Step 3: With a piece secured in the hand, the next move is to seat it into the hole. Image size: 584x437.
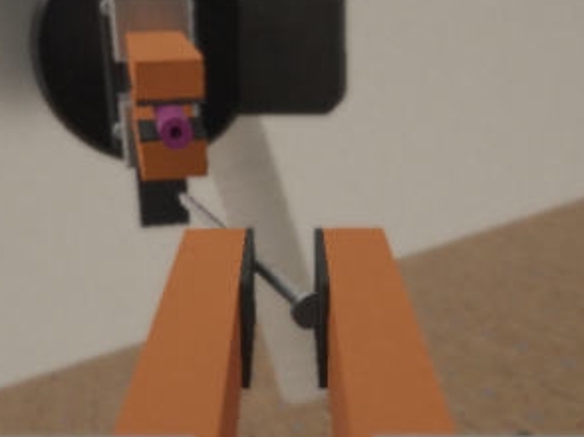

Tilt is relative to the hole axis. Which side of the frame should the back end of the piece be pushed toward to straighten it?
Left

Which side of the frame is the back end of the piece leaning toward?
Right

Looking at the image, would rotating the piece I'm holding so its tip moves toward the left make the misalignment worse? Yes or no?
Yes

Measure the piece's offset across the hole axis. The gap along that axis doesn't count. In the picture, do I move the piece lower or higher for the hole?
Move it higher in the picture.

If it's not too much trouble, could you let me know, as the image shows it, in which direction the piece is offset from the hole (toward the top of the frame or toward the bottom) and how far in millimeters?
Toward the bottom of the frame, 7.0 mm

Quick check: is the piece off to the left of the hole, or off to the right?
It's off to the left.
